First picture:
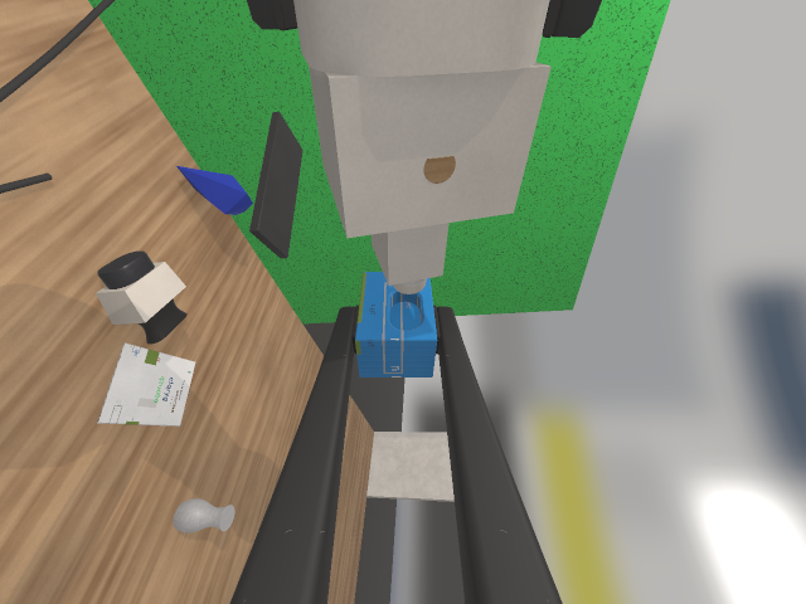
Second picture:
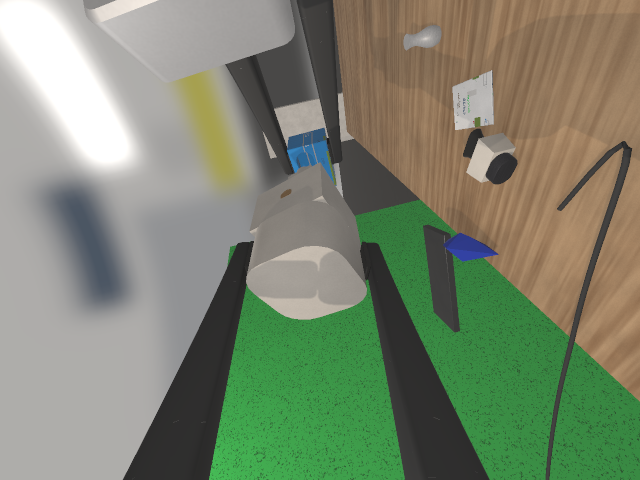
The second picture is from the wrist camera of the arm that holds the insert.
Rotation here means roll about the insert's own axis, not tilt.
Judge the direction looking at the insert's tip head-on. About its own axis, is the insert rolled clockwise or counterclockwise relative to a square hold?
Clockwise

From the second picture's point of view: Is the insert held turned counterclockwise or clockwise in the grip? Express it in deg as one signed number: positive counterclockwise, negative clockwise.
+32

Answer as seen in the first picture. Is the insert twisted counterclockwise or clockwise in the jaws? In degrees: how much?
Counterclockwise, 32 degrees

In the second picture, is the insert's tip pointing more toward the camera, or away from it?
Away

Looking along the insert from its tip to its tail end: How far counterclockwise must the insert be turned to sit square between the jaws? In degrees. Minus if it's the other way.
+32
